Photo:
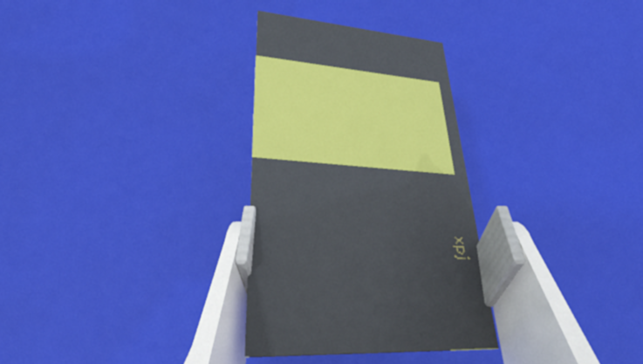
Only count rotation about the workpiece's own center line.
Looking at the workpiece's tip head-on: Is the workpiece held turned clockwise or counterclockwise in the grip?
counterclockwise
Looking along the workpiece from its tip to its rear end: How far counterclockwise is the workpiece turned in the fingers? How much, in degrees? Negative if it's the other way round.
14.5
